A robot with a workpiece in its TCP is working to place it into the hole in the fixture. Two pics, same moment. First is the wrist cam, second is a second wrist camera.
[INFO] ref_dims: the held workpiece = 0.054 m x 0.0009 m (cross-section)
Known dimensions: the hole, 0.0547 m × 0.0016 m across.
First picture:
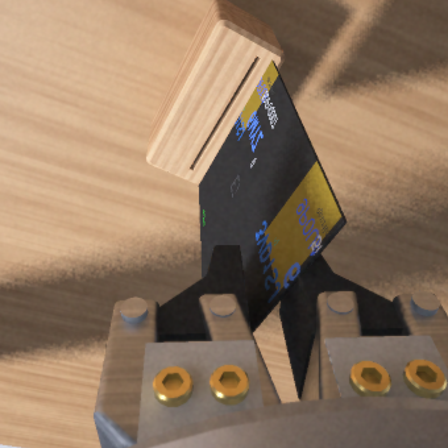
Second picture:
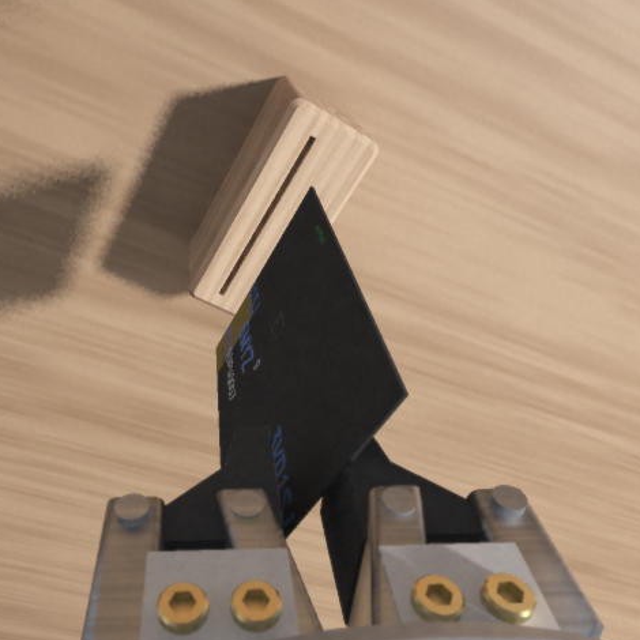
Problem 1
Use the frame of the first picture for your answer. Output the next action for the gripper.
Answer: Move the workpiece 3.3 mm left and 5.9 mm away from the camera. Then guide it straight in.
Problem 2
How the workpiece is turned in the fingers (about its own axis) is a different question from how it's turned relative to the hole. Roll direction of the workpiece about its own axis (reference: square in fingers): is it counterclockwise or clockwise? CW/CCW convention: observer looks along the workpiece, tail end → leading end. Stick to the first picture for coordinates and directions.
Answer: clockwise
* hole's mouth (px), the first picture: [222, 117]
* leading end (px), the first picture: [233, 128]
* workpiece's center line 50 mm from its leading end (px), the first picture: [248, 211]
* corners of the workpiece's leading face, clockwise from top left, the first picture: [269, 63], [271, 64], [202, 183], [200, 182]
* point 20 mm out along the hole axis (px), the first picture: [226, 141]
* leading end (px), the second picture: [260, 273]
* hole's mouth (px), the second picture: [263, 222]
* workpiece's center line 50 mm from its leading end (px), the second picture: [280, 381]
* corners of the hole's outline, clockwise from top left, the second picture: [309, 138], [314, 141], [223, 294], [219, 292]
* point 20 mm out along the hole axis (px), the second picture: [269, 249]
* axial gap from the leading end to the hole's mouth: 21.8 mm
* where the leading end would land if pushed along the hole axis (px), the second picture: [254, 242]
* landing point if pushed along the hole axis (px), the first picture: [228, 102]
